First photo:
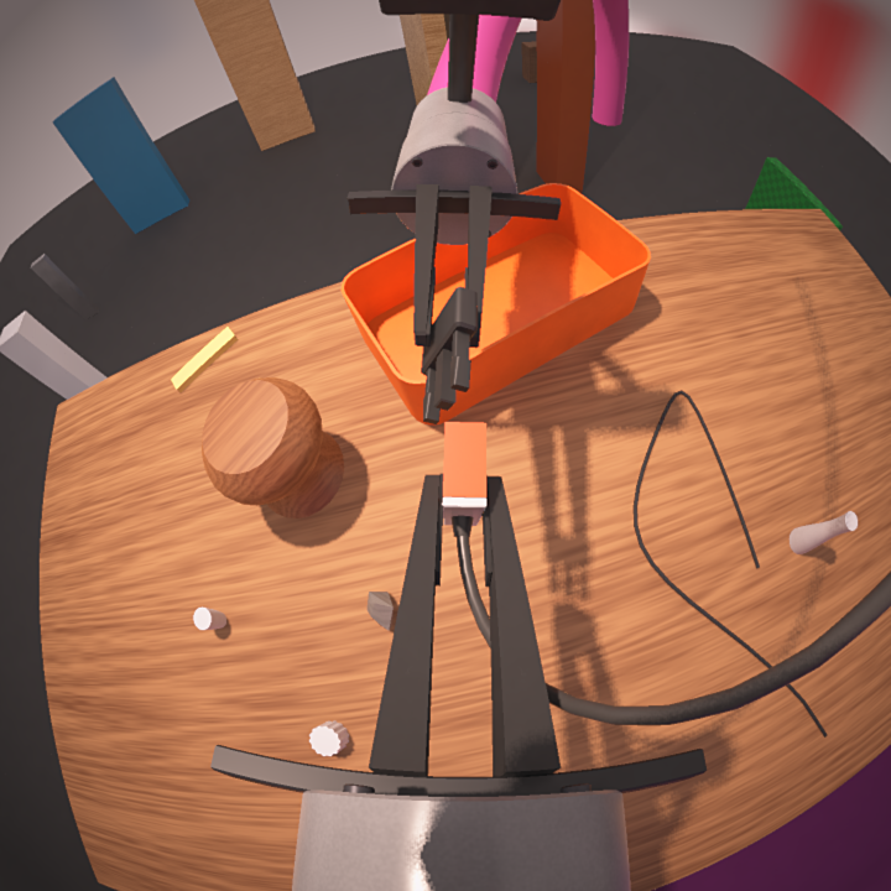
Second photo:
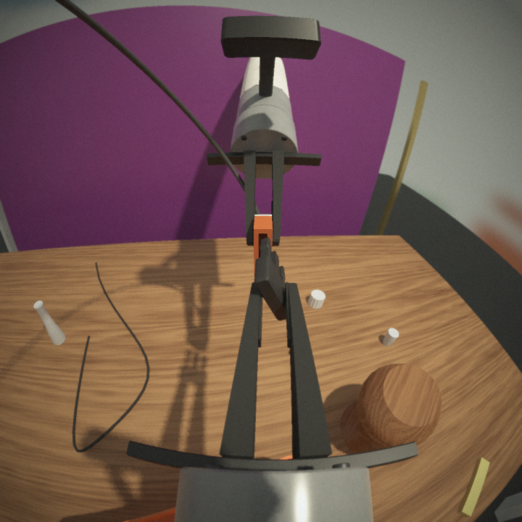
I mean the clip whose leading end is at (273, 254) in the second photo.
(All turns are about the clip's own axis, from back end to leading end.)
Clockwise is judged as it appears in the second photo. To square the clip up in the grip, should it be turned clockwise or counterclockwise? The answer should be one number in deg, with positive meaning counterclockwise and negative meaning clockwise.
-23
